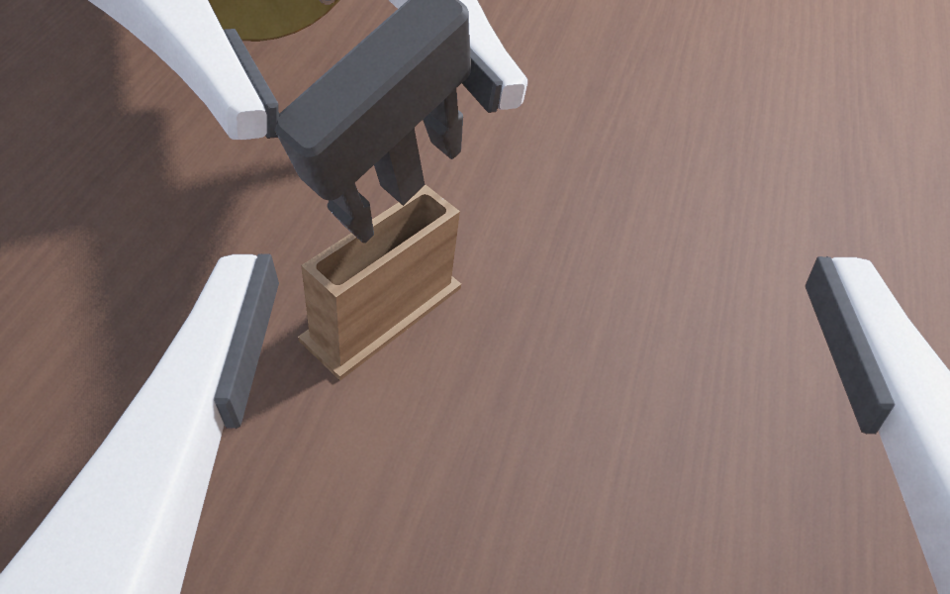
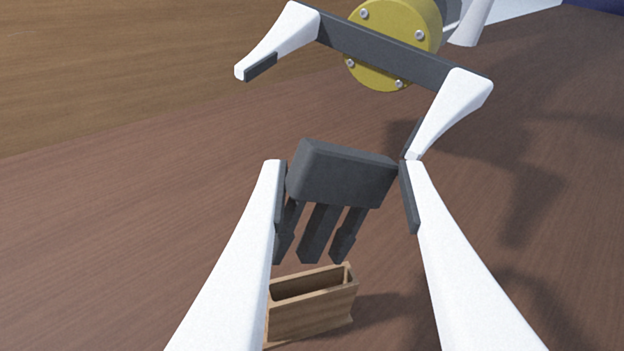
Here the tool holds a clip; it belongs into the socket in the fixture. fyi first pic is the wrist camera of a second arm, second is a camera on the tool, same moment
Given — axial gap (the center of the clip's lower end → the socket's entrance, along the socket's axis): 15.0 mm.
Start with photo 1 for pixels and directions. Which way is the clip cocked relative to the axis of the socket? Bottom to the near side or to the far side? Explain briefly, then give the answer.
If it were straight, the clip would be seen about 45° from end-on
It's seen about 26° from end-on
Its tail end leans 45 - 26 = 19° to the near side, so its bottom points to the far side
Answer: Far side
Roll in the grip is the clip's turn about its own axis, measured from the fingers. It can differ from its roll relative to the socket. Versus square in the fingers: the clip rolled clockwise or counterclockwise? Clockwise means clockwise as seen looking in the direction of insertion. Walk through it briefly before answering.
Across its bottom, its midline runs from (352, 234) to (451, 140)
Square in the fingers, that would run from (336, 209) to (468, 164)
So it's rolled about 26° counterclockwise
Answer: Counterclockwise
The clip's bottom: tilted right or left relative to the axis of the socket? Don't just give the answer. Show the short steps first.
Bottom at (402, 186)
30 mm back along its center line: (384, 113)
If it were straight, that would be at (407, 70)
The difference has a component of 21.7 px left
At about 5.56 px/mm, that's 21.7 / 5.56 = 3.9 mm
Its tail end leans asin(3.9 / 30) = 7° that way, so its bottom points right
Answer: Right
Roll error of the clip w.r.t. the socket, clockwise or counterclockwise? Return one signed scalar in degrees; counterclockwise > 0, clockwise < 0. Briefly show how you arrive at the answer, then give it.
Across its bottom, its midline runs from (352, 234) to (451, 140)
Matched to the socket, that would run from (352, 233) to (452, 141)
So it's rolled about 1° counterclockwise
Answer: +1
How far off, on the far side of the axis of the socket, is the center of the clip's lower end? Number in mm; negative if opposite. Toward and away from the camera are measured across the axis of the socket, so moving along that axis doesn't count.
+1.4
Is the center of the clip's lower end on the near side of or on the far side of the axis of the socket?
Far side
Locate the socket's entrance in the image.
(383, 237)
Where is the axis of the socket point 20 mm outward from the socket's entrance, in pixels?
(384, 173)
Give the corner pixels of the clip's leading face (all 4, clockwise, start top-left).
(341, 223), (439, 131), (462, 150), (364, 244)
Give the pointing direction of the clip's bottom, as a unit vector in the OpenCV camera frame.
[0.02, 0.30, 0.95]
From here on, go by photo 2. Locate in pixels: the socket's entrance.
(311, 282)
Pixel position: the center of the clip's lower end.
(305, 258)
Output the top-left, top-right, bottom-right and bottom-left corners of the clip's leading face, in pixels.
(266, 251), (333, 252), (341, 264), (271, 265)
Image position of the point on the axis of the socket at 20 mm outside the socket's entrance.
(318, 251)
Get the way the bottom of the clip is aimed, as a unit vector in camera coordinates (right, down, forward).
[-0.36, 0.86, 0.37]
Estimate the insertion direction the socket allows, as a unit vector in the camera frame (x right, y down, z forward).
[-0.12, 0.77, 0.62]
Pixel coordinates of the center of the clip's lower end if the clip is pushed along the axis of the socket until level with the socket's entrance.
(301, 281)
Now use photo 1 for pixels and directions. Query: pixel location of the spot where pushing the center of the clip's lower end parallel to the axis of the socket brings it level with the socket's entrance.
(401, 233)
